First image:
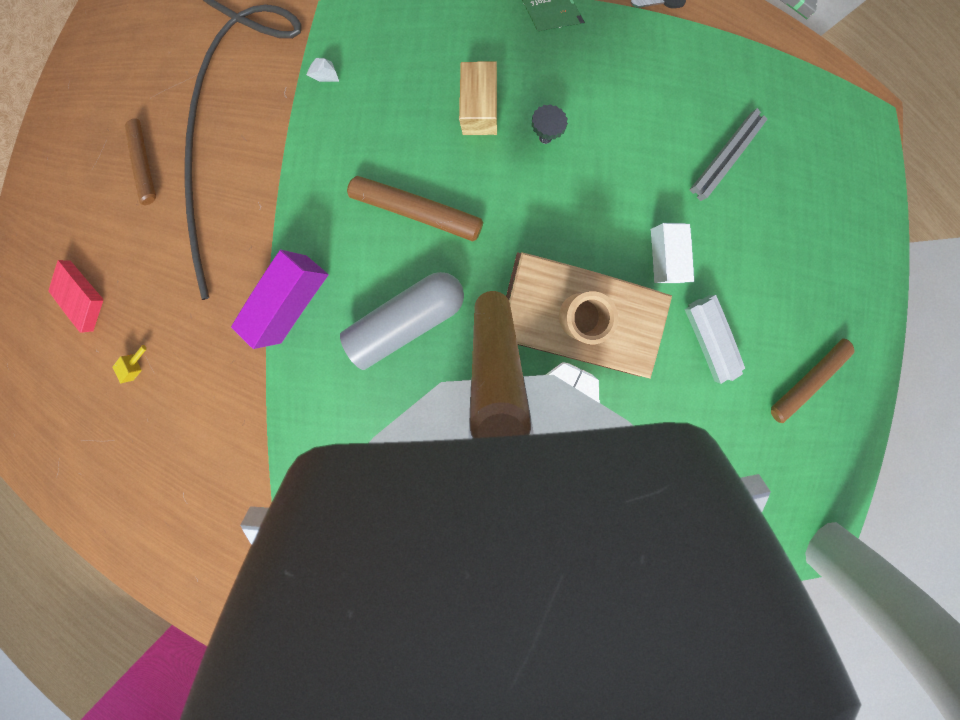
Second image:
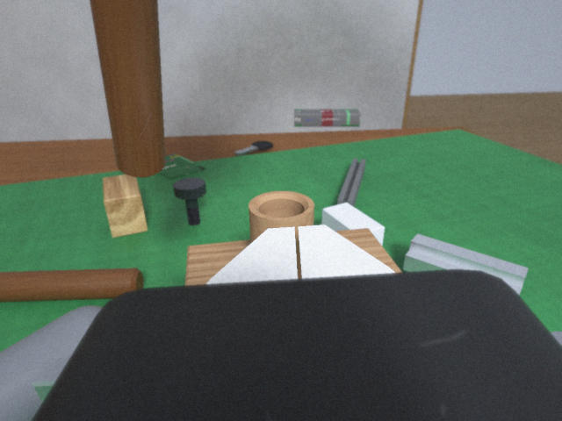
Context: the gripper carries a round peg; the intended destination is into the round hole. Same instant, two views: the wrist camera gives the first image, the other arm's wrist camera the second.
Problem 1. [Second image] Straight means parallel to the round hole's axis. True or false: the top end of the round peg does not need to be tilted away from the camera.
False
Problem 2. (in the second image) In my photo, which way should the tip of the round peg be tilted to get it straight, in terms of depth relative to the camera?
Toward the camera
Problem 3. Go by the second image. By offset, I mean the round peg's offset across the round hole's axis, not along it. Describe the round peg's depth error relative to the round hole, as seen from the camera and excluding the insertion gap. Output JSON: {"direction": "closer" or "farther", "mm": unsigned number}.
{"direction": "closer", "mm": 5.8}
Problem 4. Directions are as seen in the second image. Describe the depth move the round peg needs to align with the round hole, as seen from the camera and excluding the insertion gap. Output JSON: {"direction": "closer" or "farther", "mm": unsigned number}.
{"direction": "farther", "mm": 5.8}
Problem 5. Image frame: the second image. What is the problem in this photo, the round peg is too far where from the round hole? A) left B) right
A
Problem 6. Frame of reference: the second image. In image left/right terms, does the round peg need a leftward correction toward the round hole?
No
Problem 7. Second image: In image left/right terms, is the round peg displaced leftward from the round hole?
Yes
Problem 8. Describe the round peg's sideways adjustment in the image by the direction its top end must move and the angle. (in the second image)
Left, 7°
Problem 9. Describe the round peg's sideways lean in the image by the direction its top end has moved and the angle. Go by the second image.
Right, 7°
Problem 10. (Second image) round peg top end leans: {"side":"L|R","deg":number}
{"side":"R","deg":7}
